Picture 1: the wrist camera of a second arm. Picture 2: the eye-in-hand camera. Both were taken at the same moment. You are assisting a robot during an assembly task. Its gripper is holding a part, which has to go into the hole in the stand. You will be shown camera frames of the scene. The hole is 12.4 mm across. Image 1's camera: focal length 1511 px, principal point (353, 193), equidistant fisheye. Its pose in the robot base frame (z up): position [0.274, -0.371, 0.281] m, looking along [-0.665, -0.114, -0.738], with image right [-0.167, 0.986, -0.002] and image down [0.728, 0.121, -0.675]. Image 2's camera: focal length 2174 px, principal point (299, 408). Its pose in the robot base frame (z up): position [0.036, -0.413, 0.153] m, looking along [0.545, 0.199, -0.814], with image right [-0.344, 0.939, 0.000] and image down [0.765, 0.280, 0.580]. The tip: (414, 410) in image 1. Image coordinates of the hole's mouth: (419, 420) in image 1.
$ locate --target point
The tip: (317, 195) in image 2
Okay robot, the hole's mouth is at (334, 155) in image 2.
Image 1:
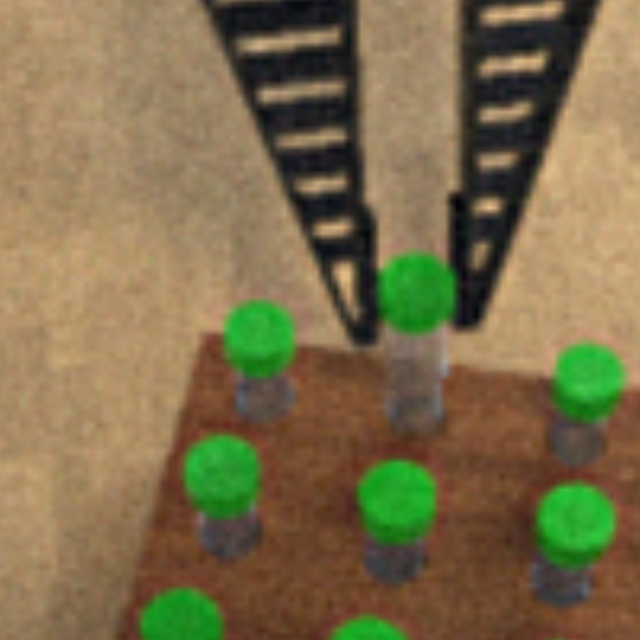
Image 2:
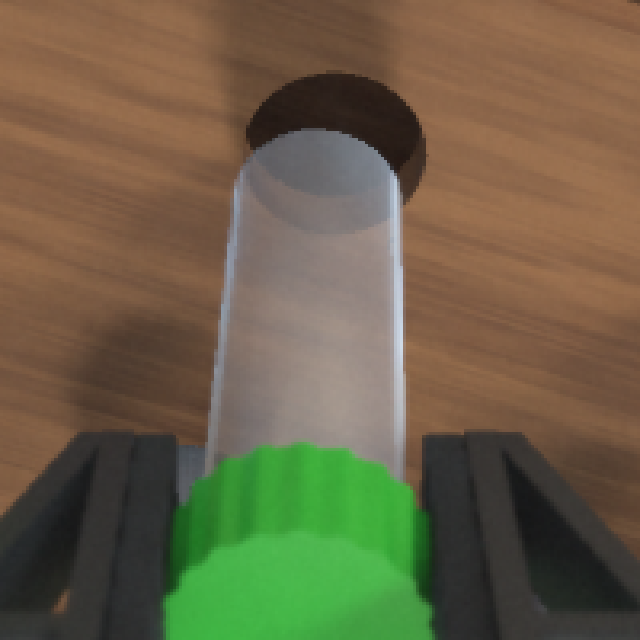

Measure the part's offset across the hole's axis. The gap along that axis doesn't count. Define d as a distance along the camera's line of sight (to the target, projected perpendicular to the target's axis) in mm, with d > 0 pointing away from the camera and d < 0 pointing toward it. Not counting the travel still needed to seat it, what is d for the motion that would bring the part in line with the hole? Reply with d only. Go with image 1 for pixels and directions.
1

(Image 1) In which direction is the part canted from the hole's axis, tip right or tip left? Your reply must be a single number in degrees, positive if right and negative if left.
1

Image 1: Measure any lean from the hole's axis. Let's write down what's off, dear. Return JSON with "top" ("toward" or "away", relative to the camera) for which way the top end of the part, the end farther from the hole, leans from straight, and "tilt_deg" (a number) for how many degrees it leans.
{"top": "toward", "tilt_deg": 2}

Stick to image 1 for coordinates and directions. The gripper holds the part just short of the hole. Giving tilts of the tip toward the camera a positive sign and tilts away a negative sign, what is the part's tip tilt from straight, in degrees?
-2°
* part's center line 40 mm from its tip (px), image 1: (415, 290)
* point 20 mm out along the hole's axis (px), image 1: (422, 362)
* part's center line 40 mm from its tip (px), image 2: (299, 601)
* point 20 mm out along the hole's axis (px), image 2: (338, 317)
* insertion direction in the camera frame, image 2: [0.00, -0.58, 0.81]
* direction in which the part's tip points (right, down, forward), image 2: [0.03, -0.60, 0.80]
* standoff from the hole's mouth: 4 mm
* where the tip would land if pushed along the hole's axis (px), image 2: (316, 162)
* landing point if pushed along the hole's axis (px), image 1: (413, 423)
